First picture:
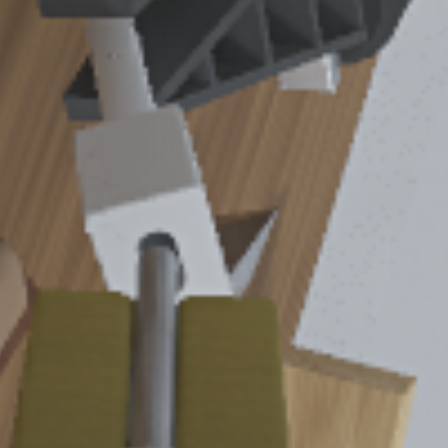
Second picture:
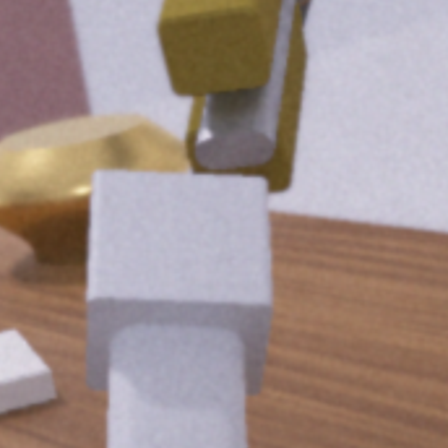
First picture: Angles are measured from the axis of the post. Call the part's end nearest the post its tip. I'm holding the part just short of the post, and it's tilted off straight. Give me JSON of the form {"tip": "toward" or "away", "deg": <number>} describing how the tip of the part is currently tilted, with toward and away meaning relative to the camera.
{"tip": "away", "deg": 5}
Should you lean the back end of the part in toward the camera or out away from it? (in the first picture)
away
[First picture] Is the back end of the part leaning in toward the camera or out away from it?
toward
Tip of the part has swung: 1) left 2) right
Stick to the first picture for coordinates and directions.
2
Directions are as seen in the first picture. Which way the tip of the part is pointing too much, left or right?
It points too much to the right.
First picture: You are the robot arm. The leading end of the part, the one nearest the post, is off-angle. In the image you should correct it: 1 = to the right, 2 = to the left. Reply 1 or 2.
2
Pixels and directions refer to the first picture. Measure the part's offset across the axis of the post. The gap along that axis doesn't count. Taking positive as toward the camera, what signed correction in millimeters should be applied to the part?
+4.9 mm
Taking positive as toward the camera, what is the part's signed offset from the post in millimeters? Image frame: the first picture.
-4.9 mm
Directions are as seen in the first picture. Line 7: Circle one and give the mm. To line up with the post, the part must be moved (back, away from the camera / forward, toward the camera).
Forward, toward the camera, 4.9 mm
